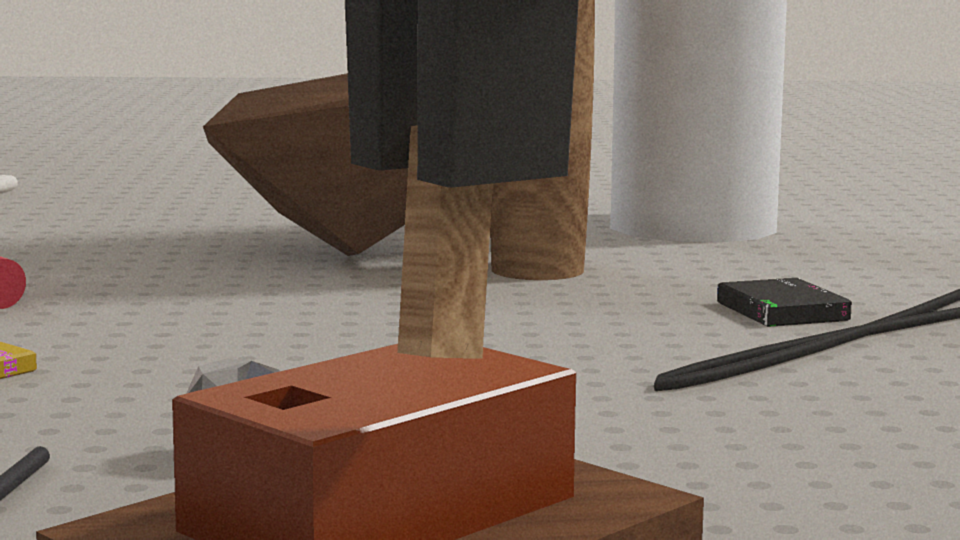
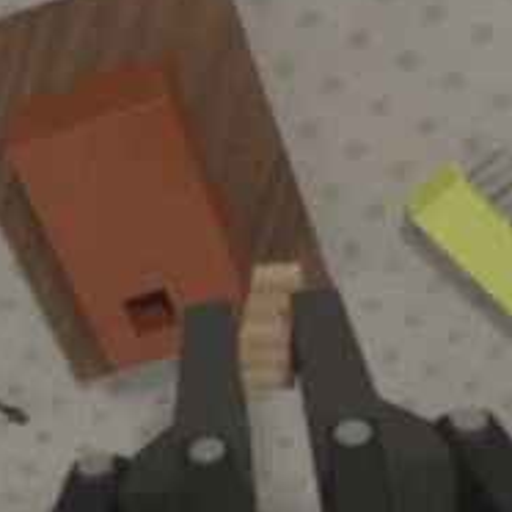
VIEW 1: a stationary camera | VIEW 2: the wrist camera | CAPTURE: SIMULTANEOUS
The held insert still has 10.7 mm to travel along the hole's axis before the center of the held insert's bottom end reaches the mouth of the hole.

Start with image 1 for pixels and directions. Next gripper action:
Tilt the held insert's tail end 4 degrees to the left and 12 degrees nearer to the camera, pivoting on its tip. Turn it 11 degrees anticlockwise, as seen from its tail end. Move the held insert 21.5 mm to the left and 17.3 mm further from the camera. Then push it straight in.
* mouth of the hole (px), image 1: (287, 397)
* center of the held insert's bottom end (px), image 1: (439, 355)
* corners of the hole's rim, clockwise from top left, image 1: (243, 397), (291, 385), (331, 397), (283, 410)
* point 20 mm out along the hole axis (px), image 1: (285, 264)
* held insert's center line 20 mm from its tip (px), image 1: (448, 209)
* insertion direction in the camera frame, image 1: [-0.01, 0.98, 0.21]
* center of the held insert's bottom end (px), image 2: (280, 285)
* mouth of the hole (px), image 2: (151, 312)
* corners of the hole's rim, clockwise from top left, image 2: (121, 301), (164, 287), (180, 323), (137, 337)
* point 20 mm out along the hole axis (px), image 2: (150, 375)
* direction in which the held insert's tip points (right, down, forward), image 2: [0.16, -0.38, 0.91]
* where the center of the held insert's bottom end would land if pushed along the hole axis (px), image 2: (275, 254)
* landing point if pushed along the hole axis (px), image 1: (439, 430)
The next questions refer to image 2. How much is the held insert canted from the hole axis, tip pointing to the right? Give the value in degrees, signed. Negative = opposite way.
9
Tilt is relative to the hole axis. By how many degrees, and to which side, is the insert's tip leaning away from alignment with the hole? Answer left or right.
9 degrees, right
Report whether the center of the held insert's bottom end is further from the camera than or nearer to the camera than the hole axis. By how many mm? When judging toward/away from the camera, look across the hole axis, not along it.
nearer, 11.5 mm
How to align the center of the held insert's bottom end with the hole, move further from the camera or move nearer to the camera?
further
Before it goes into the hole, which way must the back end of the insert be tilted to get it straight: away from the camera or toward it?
The back end must be tilted 9° away from the camera.
